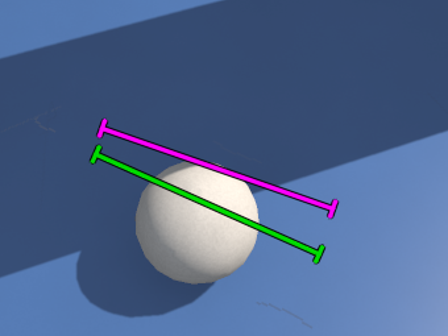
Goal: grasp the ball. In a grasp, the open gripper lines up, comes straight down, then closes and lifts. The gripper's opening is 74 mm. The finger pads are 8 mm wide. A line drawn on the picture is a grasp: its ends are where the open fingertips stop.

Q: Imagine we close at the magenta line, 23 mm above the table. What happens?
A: A finger catches its edge, and pushes it aside.
